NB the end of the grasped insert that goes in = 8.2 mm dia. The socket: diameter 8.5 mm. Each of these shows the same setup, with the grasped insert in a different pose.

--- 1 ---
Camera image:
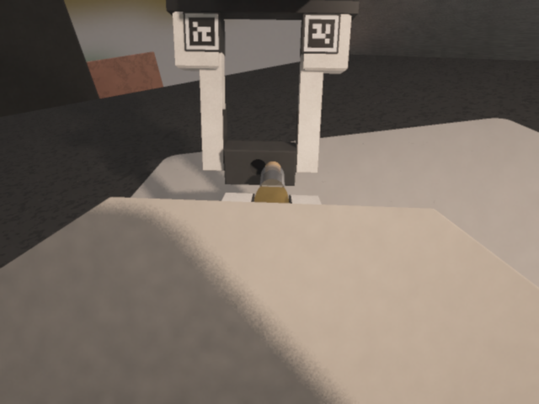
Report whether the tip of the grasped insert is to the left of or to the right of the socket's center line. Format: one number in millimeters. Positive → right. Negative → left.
+8
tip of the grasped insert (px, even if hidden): [272, 168]
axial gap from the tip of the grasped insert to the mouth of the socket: 2 mm

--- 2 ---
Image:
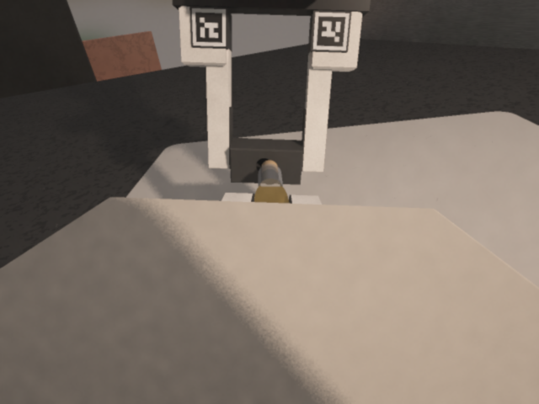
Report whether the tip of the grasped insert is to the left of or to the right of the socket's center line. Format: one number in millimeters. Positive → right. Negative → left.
+3
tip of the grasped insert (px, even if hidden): [269, 167]
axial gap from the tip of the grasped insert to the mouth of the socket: 2 mm

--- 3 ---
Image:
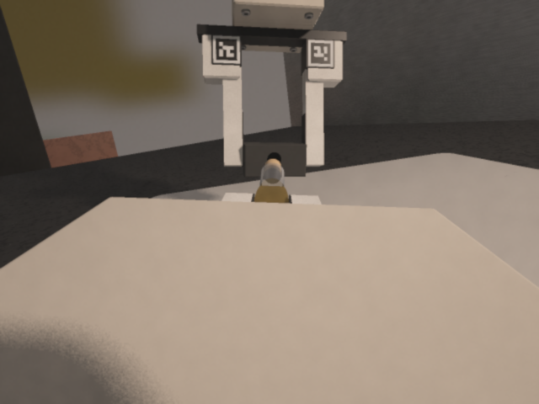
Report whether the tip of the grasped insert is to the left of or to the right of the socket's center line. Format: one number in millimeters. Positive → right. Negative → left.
-4
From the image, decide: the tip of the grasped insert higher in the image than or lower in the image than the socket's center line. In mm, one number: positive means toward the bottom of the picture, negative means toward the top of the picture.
0
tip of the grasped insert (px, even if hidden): [272, 166]
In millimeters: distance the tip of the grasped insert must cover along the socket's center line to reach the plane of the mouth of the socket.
Unclear when looking along the axis: roughly 16 to 36 mm. A side view would help.

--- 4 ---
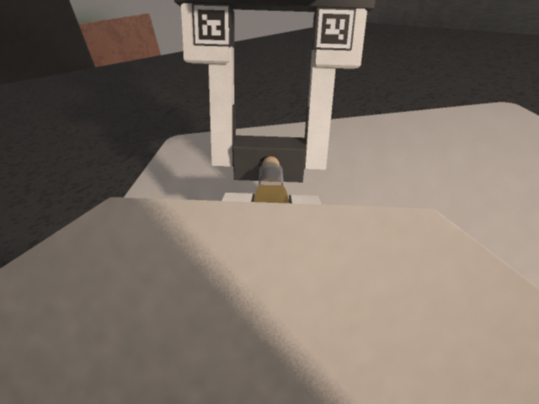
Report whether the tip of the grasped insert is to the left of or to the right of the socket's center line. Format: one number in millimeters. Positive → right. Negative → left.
+2
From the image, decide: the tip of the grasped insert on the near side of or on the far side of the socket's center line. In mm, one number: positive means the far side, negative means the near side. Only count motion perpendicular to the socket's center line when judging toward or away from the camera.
-2
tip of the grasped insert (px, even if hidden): [270, 163]
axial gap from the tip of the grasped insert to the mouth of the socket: 3 mm

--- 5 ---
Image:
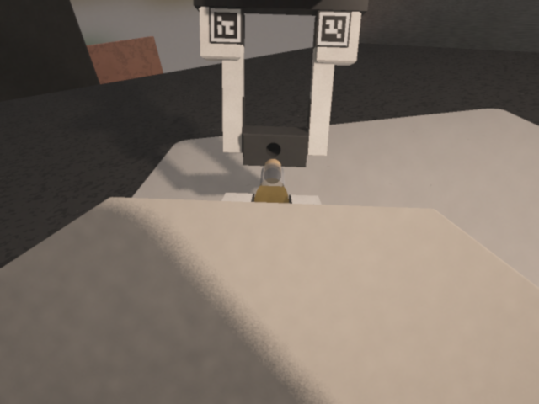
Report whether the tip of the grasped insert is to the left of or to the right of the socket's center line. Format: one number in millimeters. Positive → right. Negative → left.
0
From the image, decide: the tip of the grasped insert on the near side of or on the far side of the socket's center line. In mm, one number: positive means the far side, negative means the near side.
0
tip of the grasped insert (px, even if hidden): [272, 166]
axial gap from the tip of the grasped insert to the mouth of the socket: 24 mm

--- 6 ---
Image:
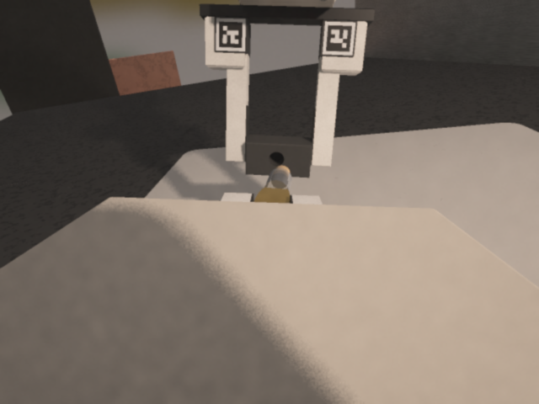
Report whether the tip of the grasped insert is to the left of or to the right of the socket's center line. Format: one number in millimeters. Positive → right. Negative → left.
+4
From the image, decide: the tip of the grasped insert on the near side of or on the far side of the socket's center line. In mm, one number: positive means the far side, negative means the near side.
0
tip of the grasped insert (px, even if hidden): [282, 173]
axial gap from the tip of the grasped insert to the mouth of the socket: 19 mm
